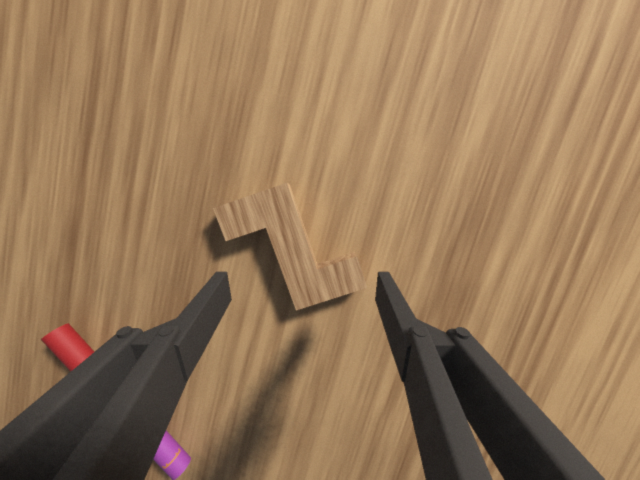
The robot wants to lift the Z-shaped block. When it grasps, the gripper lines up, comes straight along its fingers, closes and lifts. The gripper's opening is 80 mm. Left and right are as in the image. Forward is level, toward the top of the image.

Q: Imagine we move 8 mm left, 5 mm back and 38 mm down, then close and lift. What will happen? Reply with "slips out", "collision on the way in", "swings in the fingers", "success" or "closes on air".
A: collision on the way in

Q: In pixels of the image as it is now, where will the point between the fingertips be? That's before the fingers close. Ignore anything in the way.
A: (294, 275)
